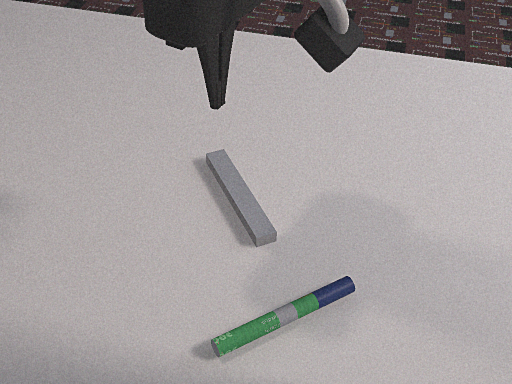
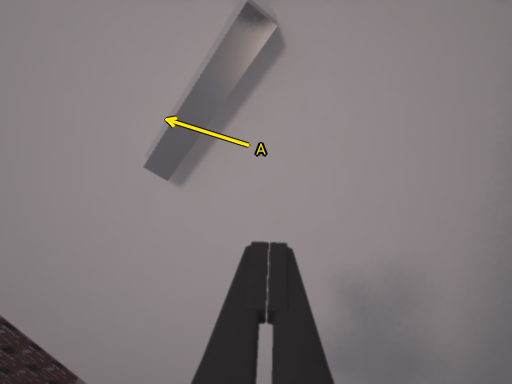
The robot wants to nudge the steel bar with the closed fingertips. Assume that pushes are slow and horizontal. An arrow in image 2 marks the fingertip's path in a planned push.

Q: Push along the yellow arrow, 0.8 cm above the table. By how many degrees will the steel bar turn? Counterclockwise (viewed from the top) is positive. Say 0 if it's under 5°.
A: -24
